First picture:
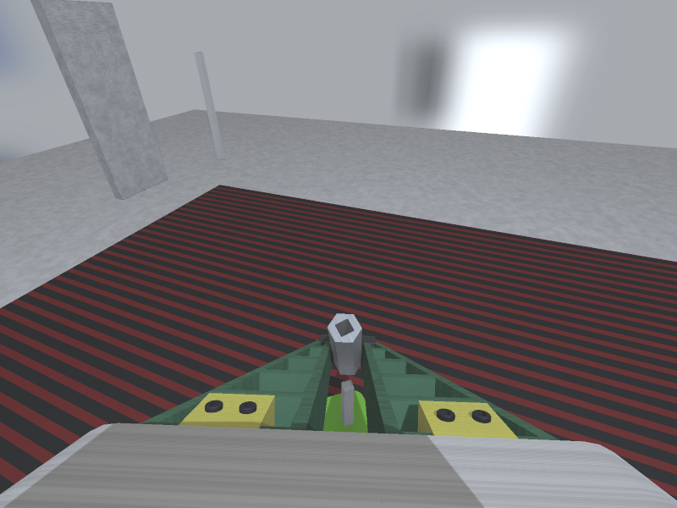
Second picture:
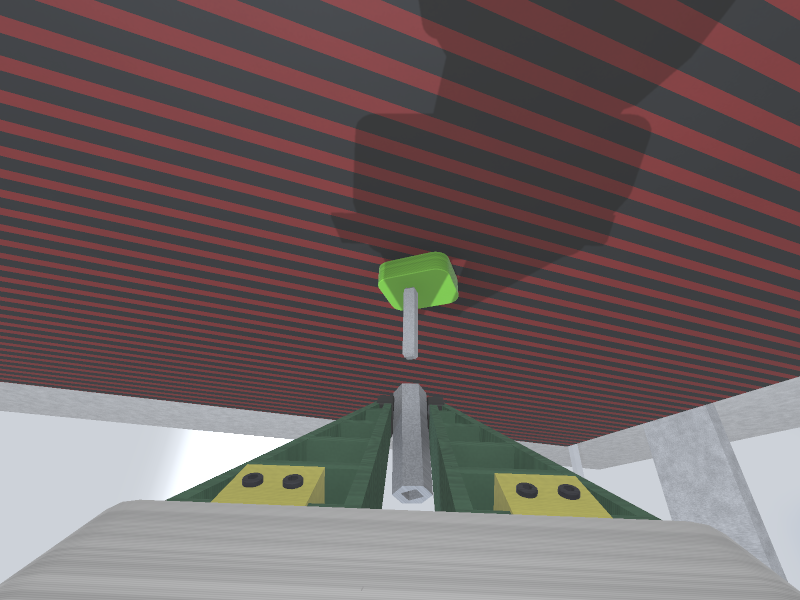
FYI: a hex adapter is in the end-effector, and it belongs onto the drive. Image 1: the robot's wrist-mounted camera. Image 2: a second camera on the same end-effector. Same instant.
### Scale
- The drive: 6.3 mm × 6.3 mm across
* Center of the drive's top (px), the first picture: (347, 384)
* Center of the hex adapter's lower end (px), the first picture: (347, 362)
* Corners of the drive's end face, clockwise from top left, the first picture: (342, 381), (350, 379), (353, 386), (344, 388)
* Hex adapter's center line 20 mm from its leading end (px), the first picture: (346, 350)
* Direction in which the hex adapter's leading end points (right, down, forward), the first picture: [0.05, 0.59, 0.81]
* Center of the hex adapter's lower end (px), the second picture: (409, 392)
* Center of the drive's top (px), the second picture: (410, 358)
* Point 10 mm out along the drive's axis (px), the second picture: (410, 376)
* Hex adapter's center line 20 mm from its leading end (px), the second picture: (410, 428)
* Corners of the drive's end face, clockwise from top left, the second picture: (403, 356), (413, 355), (416, 359), (407, 360)
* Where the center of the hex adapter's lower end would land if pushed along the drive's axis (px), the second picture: (410, 359)
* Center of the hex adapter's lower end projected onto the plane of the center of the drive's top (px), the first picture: (347, 381)
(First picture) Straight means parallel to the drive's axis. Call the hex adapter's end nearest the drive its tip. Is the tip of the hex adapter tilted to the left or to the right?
The tip is tilted to the right.
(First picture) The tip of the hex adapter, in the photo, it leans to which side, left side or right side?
right
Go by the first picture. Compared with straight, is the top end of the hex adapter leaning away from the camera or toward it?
Toward
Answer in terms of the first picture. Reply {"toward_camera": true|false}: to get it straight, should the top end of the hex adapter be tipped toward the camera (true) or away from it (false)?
{"toward_camera": false}
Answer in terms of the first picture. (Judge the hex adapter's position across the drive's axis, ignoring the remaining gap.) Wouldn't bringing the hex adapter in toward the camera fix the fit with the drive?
Yes
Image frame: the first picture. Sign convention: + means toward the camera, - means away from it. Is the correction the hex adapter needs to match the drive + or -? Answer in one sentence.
The correction is +.
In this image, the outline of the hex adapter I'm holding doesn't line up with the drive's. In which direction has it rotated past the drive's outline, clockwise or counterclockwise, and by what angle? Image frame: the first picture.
Counterclockwise, 9.0°.
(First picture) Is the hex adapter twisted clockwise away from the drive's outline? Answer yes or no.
No
